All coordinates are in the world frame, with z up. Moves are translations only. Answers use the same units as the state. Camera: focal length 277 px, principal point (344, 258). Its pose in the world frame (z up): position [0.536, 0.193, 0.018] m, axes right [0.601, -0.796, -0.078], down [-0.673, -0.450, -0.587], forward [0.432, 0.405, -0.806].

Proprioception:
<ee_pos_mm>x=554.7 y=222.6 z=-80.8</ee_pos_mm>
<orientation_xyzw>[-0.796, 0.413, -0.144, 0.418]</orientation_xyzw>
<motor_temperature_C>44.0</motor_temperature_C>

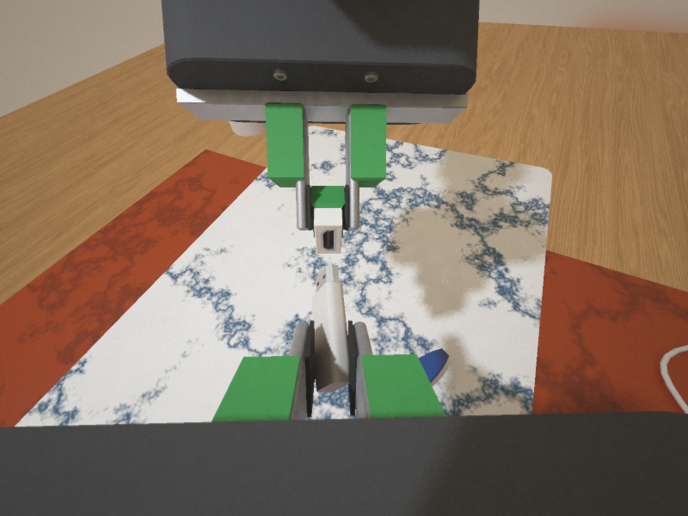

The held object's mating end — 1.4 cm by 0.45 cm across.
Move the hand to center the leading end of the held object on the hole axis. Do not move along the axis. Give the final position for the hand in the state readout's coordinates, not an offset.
x=555.6 y=221.6 z=-81.6
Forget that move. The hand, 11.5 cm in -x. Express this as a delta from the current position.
x=-115.0 y=0.0 z=0.0
